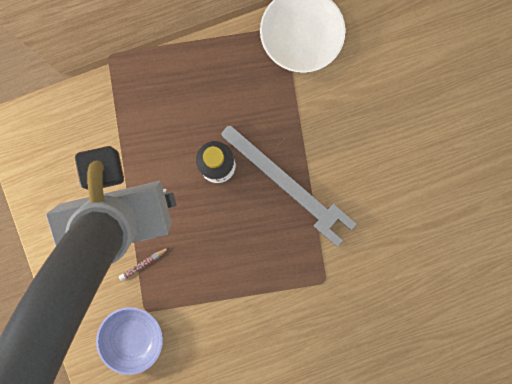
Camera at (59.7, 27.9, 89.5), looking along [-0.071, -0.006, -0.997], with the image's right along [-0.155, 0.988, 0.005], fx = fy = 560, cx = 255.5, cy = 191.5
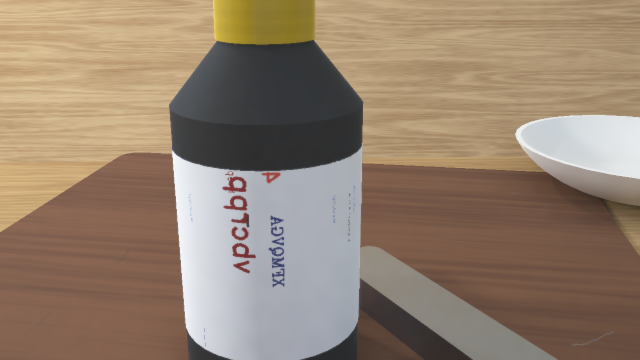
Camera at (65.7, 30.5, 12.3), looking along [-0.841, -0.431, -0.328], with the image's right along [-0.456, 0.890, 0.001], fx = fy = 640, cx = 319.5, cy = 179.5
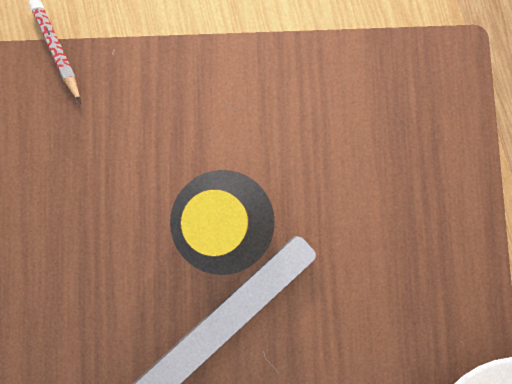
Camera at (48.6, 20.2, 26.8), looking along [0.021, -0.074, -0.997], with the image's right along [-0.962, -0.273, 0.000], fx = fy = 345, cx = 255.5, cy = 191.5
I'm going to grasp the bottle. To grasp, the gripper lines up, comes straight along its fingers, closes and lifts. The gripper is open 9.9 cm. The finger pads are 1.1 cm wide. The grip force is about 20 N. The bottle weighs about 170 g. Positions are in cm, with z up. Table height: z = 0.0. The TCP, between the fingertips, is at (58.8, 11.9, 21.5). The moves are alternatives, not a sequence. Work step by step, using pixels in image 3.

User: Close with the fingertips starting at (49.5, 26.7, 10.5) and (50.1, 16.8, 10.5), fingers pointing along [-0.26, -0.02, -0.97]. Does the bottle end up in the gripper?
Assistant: Open fingertips: (197, 351) and (244, 142)
Their height above the table: 10.5 cm
Way in: clear.
The fingers overlap it by 1.7 cm from their tips.
Width at the pads: 2.9 cm
Once gripped, the pads press on it head-on.
Weight: about 170 g
Center of mass: (227, 221)
The pads can hold that.
Answer: Yes

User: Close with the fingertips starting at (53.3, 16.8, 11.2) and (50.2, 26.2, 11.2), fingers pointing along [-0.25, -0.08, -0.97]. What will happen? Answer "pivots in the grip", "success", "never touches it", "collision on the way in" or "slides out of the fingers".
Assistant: Open fingertips: (176, 119) and (183, 342)
Their height above the table: 11.2 cm
Way in: clear.
The fingers overlap it by 0.7 cm from their tips.
They meet a corner or a slope.
That's too steep for friction to hold.
Answer: slides out of the fingers

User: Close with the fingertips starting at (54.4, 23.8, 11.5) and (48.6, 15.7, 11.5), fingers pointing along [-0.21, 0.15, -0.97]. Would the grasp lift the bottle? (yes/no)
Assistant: Open fingertips: (105, 261) and (282, 122)
Their height above the table: 11.5 cm
Way in: clear.
The fingers overlap it by 0.4 cm from their tips.
They meet a corner or a slope.
That's too steep for friction to hold.
Answer: no

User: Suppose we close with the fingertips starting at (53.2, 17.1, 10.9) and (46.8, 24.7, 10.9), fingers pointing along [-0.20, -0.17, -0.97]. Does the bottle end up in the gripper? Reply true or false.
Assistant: Open fingertips: (178, 127) and (266, 325)
Their height above the table: 10.9 cm
Way in: clear.
The fingers overlap it by 1.3 cm from their tips.
Width at the pads: 2.7 cm
Once gripped, the pads press on it head-on.
Weight: about 170 g
Center of mass: (227, 221)
The pads can hold that.
Answer: true
